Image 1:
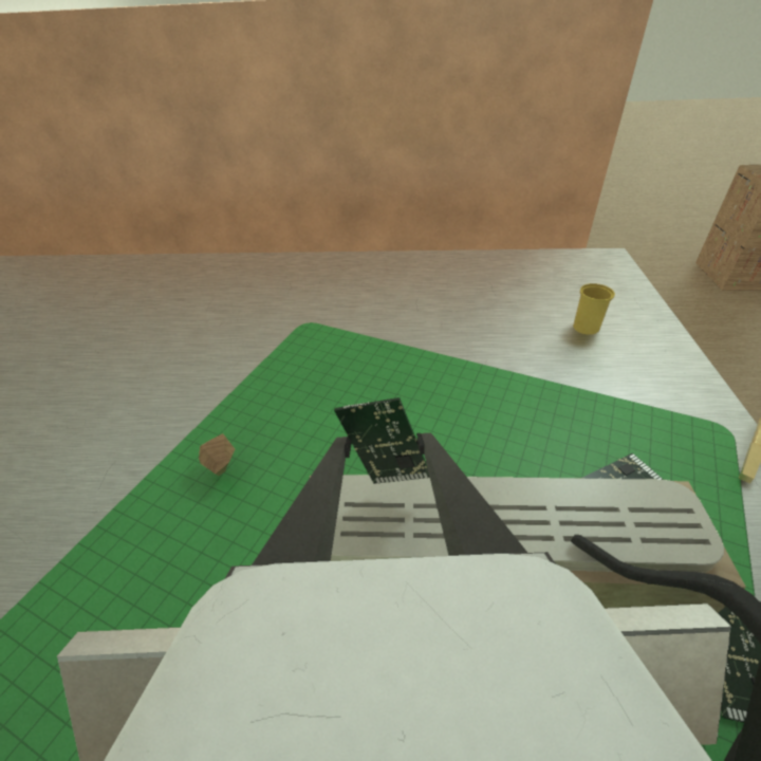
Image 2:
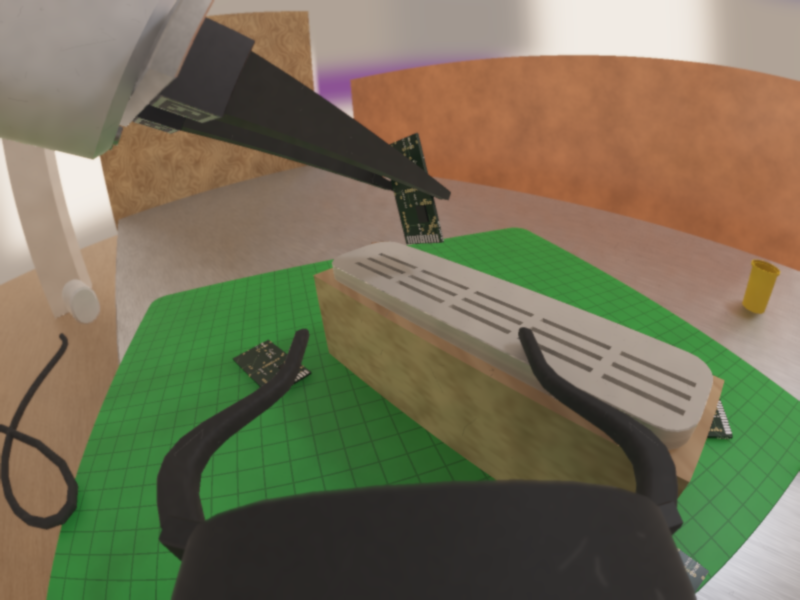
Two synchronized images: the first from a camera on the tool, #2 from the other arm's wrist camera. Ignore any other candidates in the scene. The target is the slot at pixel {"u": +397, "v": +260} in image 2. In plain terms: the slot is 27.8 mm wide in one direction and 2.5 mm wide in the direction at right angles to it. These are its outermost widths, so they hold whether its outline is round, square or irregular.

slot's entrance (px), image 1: [374, 505]
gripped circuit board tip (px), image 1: [402, 479]
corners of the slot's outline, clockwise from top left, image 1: [344, 502], [404, 503], [404, 508], [343, 506]
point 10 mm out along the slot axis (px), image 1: [373, 492]
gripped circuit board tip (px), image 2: [424, 243]
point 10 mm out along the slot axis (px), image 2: [395, 241]
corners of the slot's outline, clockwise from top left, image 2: [377, 254], [381, 252], [418, 267], [414, 269]
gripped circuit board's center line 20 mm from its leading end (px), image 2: [414, 201]
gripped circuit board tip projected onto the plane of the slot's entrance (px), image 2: [425, 262]
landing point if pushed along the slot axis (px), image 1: [402, 492]
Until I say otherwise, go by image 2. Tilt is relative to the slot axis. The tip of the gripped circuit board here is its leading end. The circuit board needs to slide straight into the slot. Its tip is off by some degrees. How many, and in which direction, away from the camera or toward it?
13 degrees, toward the camera.
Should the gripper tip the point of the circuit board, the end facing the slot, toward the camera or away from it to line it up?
Away from it
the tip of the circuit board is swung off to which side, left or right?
right
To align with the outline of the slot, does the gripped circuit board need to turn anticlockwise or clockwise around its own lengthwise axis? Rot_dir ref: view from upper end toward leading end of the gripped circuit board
anticlockwise
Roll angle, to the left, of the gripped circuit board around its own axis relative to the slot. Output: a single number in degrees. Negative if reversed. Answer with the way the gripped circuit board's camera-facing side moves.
3
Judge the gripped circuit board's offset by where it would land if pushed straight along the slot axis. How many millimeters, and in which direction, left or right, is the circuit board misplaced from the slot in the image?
13 mm, right
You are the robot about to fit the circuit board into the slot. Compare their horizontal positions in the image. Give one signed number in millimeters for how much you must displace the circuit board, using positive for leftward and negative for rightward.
+13 mm
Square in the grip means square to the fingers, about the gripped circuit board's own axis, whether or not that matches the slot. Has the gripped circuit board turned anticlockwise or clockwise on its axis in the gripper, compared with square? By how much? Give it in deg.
8° clockwise
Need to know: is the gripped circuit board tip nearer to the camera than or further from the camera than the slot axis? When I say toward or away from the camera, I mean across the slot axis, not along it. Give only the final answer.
nearer
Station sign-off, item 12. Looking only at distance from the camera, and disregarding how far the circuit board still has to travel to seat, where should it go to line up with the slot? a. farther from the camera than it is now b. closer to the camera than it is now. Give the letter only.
a
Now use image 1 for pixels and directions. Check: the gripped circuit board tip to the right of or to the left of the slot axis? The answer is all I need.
right
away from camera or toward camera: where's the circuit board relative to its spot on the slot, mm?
away from camera, 6 mm
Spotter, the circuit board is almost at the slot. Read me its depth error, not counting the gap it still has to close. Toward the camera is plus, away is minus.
-6 mm
